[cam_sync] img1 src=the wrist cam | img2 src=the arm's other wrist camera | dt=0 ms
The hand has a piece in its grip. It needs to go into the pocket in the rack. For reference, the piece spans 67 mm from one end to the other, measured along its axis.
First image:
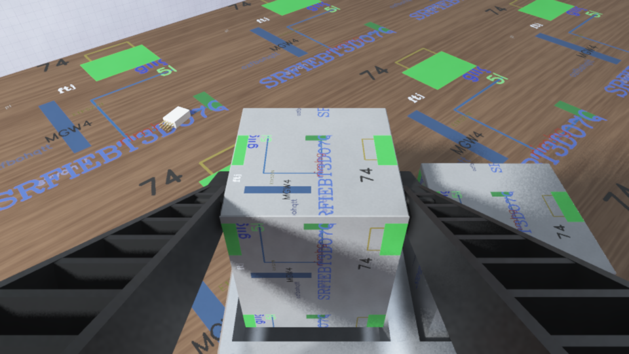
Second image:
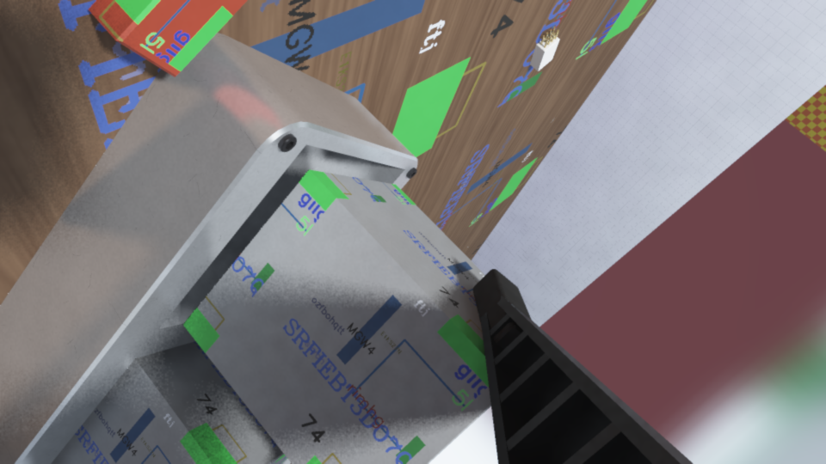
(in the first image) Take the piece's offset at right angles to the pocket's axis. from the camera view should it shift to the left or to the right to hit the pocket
to the left
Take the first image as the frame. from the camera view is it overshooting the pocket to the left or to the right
to the right
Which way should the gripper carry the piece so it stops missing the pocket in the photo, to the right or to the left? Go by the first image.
It should carry it to the left.
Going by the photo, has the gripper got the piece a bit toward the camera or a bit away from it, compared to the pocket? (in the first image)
A bit away from the camera, 0.9 mm.
